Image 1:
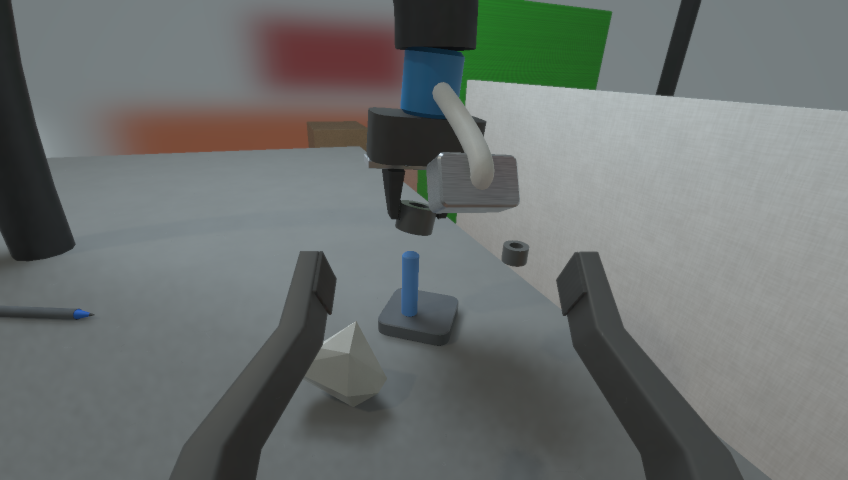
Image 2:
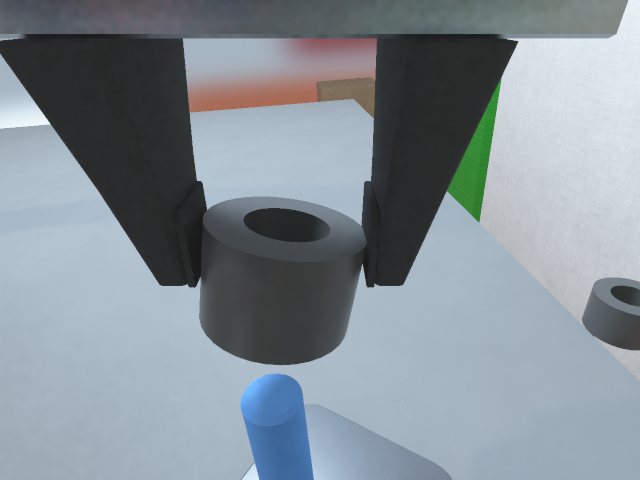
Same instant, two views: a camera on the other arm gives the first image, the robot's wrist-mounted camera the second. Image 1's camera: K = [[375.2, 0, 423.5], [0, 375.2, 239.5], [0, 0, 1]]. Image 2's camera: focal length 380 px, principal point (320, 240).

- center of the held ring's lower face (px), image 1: (413, 229)
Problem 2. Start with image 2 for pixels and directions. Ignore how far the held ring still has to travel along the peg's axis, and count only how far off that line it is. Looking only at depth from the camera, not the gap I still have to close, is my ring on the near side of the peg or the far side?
It's on the far side.
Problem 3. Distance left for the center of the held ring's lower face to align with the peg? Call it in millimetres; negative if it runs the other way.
4.0
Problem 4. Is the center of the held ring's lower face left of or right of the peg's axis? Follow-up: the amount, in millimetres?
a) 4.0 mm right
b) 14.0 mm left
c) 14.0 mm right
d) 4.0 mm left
a
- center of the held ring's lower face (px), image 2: (275, 314)
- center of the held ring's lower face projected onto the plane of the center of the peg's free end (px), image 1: (412, 251)
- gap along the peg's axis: 20.3 mm
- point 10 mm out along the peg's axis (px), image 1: (411, 243)
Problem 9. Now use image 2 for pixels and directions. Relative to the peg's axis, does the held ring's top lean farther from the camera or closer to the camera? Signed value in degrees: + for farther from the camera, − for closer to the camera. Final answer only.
2.4
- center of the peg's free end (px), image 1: (410, 253)
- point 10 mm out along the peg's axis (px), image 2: (265, 364)
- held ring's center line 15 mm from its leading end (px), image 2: (283, 253)
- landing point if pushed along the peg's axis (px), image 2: (285, 378)
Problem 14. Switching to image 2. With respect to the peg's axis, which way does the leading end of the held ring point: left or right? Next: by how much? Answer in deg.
13.8° left
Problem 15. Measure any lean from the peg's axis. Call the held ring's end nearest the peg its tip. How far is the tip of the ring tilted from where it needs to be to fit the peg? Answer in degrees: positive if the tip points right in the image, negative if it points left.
-13.8°
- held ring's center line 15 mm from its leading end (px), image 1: (417, 212)
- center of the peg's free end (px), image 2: (271, 394)
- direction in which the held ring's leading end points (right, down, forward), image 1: [-0.22, 0.94, 0.26]
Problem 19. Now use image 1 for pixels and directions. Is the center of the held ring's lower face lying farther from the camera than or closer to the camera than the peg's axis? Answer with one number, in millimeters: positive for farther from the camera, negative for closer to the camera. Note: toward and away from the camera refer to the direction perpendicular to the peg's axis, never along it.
5.2
